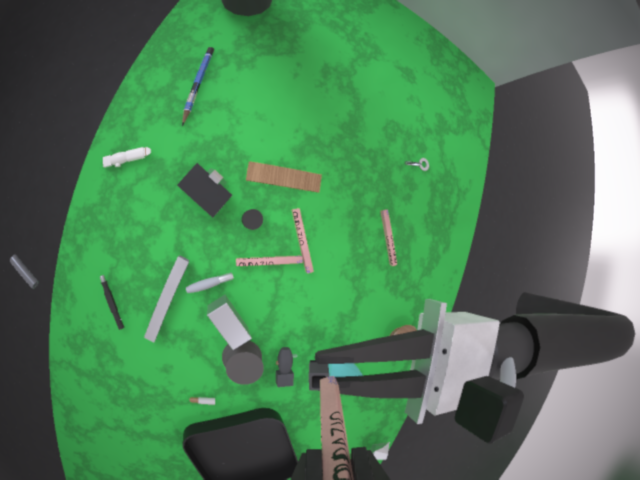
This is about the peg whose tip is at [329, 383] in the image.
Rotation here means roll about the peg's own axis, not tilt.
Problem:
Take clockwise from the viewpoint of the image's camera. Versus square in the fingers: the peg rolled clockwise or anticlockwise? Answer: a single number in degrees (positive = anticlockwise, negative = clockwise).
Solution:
20

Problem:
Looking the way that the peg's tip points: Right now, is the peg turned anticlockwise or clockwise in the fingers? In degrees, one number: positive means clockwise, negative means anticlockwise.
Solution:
-20

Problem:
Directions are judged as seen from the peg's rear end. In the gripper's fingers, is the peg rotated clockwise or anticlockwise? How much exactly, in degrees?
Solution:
20° anticlockwise

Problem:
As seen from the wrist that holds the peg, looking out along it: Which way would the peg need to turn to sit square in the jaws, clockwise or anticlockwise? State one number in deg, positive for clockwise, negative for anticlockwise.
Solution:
20
